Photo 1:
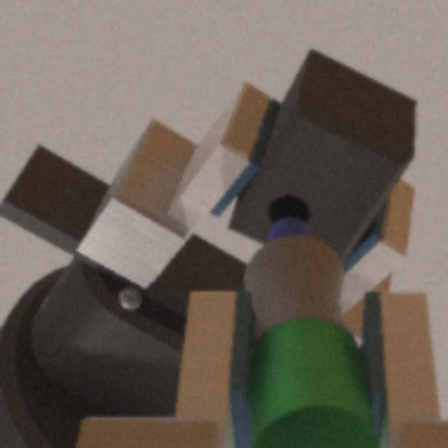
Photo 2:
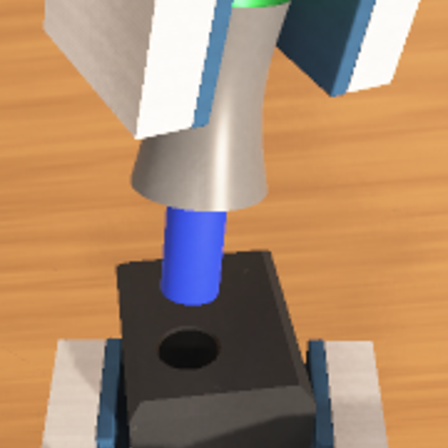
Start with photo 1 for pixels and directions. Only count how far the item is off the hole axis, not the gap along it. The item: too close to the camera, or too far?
Too close
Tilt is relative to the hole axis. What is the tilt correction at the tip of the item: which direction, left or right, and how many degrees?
Right, 10°
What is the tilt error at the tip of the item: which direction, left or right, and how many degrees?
Left, 10°
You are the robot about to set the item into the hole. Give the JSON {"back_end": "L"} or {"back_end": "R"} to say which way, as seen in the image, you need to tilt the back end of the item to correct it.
{"back_end": "L"}
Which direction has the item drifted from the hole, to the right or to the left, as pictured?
It has drifted to the right.
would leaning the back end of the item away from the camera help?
yes
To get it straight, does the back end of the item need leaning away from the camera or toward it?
Away from the camera
